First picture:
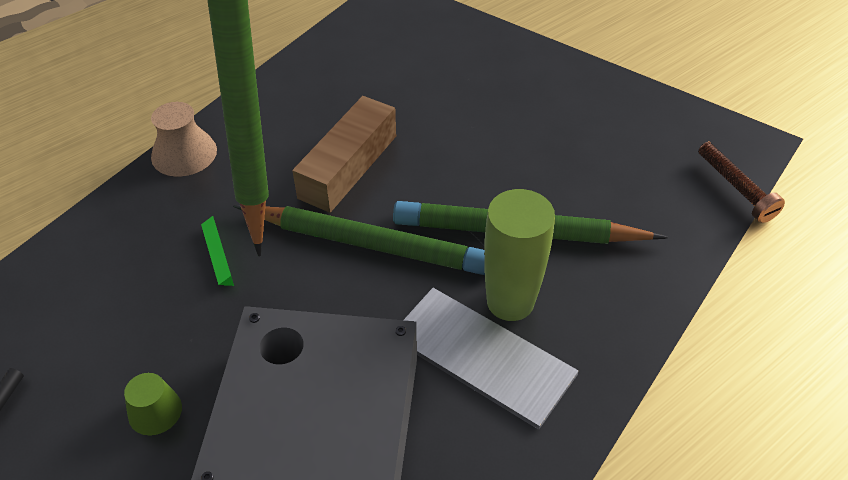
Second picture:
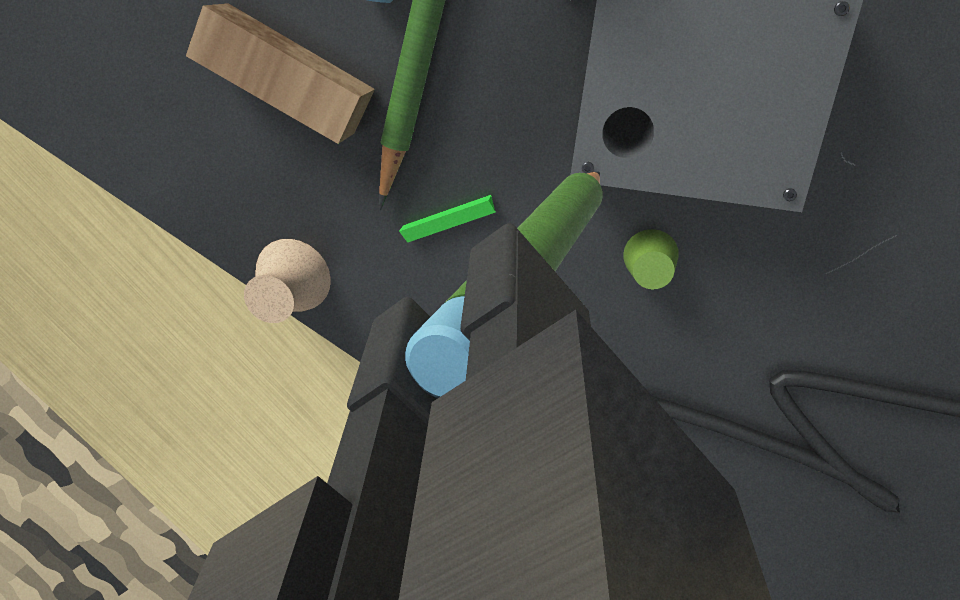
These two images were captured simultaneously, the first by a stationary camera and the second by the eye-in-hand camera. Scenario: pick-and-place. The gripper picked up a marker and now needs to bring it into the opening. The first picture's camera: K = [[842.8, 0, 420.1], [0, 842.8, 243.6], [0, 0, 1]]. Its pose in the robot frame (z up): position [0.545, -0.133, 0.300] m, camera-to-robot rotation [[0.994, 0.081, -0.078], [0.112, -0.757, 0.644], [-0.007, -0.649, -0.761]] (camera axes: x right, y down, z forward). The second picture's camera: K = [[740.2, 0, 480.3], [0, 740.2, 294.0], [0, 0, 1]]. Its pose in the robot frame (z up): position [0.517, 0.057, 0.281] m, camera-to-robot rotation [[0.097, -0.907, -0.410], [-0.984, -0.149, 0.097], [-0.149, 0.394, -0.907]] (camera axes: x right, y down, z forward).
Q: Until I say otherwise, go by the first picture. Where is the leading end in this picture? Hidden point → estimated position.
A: (259, 255)
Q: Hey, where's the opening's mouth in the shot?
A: (281, 345)
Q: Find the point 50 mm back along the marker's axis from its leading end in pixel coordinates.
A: (244, 136)
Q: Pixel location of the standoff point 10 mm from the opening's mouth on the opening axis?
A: (278, 330)
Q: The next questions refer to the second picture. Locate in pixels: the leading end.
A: (597, 173)
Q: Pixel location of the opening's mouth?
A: (628, 133)
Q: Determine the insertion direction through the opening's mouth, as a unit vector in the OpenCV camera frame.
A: [0.15, -0.39, 0.91]
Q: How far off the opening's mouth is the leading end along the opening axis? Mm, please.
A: 43.0 mm
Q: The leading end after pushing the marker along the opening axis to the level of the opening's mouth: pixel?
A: (598, 141)
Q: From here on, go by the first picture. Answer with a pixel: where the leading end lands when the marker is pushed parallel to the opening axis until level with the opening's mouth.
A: (276, 325)
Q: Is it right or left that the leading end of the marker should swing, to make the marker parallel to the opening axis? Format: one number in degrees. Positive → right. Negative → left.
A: 5
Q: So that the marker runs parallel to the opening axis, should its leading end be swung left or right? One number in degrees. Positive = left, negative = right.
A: -5
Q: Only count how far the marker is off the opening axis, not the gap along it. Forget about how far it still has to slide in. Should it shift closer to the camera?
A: Yes
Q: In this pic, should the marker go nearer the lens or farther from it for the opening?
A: Nearer
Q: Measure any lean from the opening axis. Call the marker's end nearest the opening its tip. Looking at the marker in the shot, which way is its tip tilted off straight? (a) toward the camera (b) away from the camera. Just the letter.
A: a
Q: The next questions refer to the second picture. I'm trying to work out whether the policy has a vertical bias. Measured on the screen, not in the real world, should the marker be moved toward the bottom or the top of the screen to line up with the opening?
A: Top
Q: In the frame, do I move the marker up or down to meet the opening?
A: up
